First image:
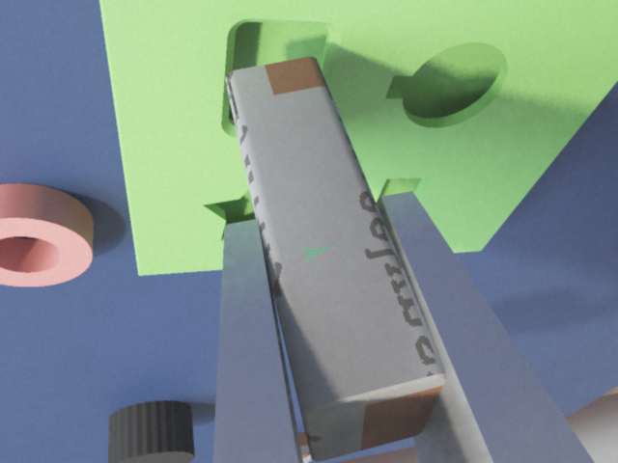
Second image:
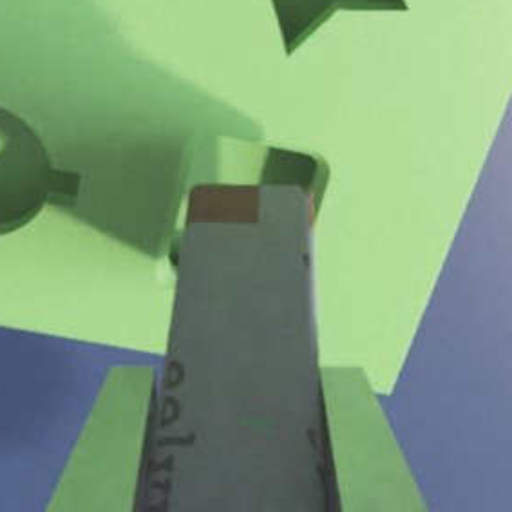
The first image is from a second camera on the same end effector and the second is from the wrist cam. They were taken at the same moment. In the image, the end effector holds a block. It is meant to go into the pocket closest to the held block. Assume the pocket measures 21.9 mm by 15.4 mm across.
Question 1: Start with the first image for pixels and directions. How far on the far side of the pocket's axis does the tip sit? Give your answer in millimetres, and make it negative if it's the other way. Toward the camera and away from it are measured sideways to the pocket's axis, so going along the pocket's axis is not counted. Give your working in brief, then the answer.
The first image: tip at (277, 115), pocket at (277, 85)
The second image: tip at (250, 254), pocket at (240, 222)
Let g be the gap along the axis, d the offset away from the first image's camera, and s the offset to the right in the first image
s ≈ -1.2 mm
In the first image it looks 4.6 mm out along the axis: 0.65 g + 0.76 d + 0.01 s = 4.6
In the second image it looks 3.7 mm out along the axis: 0.58 g - 0.81 d + 0.07 s = 3.7
Solving: g = 6.8 mm, d = 0.2 mm
Answer: 0.2

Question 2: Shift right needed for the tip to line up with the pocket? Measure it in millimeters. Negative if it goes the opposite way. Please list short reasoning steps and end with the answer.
Tip at (277, 115), pocket at (277, 85)
Gap along the axis ≈ 6.9 mm
Pushed straight in, it lands at (271, 87)
Its miss has a component of 7.0 px left
Scale that way ≈ 5.84 px/mm
Offset = 7.0 / 5.84 = 1.2 mm
Answer: 1.2

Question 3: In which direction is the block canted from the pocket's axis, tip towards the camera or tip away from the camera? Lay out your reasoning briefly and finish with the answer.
If it were straight, the block would be seen about 44° from end-on
It's seen about 42° from end-on
Its tail end leans 44 - 42 = 2° towards the camera, so its tip points away from the camera
Answer: Away

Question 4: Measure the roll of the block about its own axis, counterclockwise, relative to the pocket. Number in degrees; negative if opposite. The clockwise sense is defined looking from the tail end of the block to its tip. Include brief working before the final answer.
Across its tip, its midline runs from (234, 124) to (319, 107)
Matched to the pocket, that would run from (234, 116) to (318, 114)
So it's rolled about 13° counterclockwise
Answer: 13

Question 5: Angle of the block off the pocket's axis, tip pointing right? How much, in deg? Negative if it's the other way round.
-3
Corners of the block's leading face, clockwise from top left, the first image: (223, 71), (317, 53), (321, 151), (244, 167)
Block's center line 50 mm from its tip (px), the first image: (368, 413)
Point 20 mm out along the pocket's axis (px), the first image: (299, 172)
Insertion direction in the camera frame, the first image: [-0.19, -0.81, 0.55]
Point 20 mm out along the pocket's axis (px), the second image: (240, 331)
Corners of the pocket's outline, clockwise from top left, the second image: (198, 137), (322, 162), (278, 301), (163, 279)
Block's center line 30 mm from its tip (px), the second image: (239, 462)
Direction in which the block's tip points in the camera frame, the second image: [0.04, -0.49, 0.87]
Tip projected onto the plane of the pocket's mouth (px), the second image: (249, 220)
